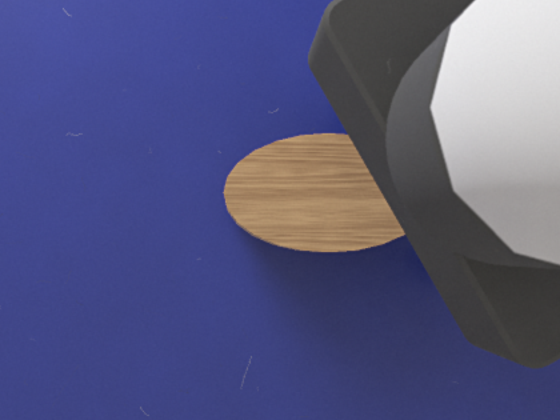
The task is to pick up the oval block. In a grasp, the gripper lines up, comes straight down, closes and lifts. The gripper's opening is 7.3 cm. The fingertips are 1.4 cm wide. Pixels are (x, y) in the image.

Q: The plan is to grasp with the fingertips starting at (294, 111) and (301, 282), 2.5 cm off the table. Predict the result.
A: It's held firmly, and lifts cleanly.
